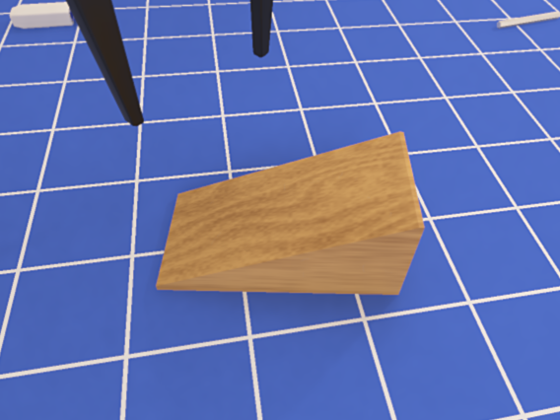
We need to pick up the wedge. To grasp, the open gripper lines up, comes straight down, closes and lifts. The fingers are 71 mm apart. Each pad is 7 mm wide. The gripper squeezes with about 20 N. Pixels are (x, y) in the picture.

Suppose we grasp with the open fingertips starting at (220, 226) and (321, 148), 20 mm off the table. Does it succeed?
No.
